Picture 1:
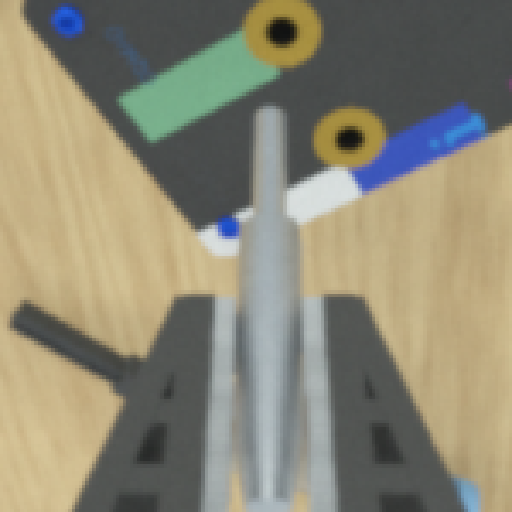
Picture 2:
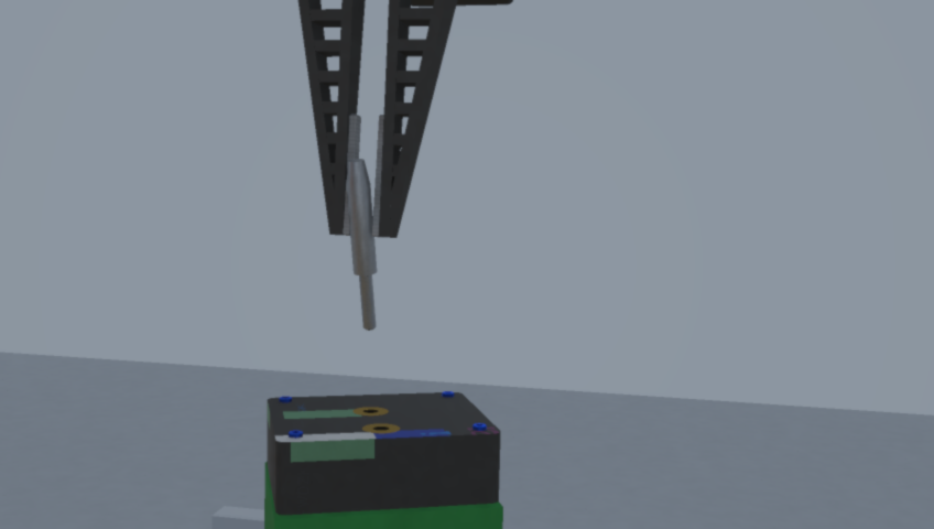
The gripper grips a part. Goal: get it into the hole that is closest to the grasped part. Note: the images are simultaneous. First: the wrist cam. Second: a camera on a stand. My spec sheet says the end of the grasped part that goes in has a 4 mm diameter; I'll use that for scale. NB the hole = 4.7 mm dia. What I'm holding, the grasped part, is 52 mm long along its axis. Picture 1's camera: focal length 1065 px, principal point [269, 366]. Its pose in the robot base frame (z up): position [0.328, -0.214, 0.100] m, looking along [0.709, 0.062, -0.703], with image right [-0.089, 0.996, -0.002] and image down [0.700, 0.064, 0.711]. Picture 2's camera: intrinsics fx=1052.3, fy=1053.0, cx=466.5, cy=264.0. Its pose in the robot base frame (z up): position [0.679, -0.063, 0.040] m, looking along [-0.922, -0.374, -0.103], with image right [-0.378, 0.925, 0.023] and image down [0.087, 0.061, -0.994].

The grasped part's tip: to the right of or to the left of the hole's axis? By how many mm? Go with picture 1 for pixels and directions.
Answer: left, 2 mm
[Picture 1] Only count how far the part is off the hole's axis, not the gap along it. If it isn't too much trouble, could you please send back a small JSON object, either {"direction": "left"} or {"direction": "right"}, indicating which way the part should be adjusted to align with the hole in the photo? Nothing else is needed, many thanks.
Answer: {"direction": "right"}
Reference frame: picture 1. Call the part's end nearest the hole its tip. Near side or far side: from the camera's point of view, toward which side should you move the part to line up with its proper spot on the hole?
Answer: Far side
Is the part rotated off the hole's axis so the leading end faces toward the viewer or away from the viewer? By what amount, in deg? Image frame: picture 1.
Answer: toward, 13 deg
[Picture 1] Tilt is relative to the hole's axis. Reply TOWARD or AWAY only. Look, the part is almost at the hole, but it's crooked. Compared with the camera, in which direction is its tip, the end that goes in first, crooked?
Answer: TOWARD
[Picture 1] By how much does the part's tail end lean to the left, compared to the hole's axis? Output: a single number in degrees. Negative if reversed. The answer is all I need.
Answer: 0
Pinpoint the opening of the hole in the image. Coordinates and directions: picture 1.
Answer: [282, 32]
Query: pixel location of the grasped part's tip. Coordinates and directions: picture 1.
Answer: [270, 115]
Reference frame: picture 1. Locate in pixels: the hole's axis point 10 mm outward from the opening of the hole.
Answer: [282, 69]
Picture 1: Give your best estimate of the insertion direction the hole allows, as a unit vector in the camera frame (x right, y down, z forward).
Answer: [0.00, -0.71, 0.70]
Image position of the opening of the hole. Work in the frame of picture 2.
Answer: [370, 411]
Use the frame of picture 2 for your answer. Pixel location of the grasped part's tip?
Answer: [369, 328]
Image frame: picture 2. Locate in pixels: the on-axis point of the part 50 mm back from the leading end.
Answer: [356, 166]
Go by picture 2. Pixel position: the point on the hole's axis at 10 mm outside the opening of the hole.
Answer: [371, 378]
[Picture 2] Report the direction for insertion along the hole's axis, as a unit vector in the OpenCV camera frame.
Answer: [-0.02, 0.99, 0.10]
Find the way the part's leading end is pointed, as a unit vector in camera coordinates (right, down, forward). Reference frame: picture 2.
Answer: [0.05, 0.95, 0.31]
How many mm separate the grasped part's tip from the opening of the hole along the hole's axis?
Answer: 25 mm
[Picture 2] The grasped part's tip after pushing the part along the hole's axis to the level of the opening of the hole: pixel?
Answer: [368, 409]
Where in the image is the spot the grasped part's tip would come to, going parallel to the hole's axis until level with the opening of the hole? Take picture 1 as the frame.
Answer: [270, 17]
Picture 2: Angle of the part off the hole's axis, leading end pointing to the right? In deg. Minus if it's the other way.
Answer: 5
